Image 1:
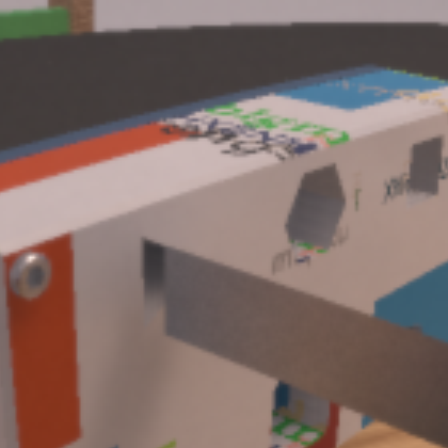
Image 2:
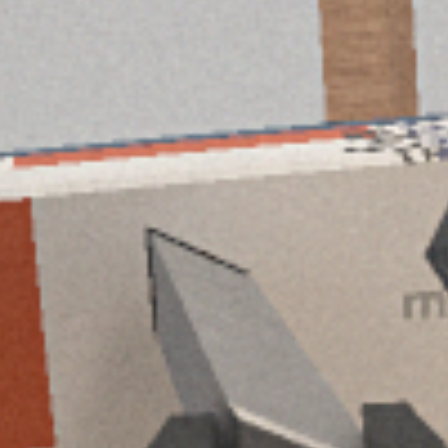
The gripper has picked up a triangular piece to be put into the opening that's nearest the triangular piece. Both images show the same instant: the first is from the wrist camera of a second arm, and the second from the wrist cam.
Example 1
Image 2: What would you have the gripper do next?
It's lined up and straight, so slide it straight in.
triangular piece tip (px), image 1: (180, 281)
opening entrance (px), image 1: (162, 276)
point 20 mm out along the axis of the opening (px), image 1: (255, 309)
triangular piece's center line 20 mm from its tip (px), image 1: (275, 315)
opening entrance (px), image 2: (183, 279)
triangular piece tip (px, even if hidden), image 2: (187, 285)
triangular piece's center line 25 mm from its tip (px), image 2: (209, 328)
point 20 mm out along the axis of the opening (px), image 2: (199, 312)
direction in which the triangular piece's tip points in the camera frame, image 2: [-0.17, -0.18, 0.97]
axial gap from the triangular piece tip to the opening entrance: 3.8 mm
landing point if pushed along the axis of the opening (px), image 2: (184, 279)
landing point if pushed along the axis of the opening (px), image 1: (163, 275)
